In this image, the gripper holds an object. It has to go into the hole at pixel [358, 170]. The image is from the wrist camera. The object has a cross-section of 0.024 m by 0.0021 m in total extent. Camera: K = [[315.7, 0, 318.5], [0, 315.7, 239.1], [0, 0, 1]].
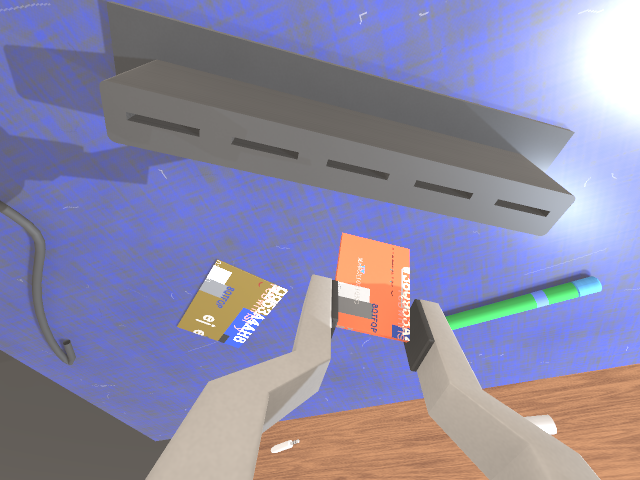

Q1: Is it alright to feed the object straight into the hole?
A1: No. Swing the object's back end 13 degrees right and 16 degrees to the near side, pivoting on its leading end. Move the object 15.1 mm to the near side. Then push it straight in.
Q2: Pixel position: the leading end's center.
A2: [375, 242]
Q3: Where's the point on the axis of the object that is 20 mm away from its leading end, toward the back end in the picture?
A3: [371, 295]
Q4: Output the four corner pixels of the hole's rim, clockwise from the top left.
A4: [328, 159], [389, 173], [387, 180], [326, 166]
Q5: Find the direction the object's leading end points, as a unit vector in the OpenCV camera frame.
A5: [0.15, -0.82, 0.55]
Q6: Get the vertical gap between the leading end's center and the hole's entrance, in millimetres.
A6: 26.4
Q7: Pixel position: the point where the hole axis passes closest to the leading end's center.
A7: [366, 206]
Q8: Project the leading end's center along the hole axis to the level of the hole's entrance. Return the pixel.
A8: [366, 202]
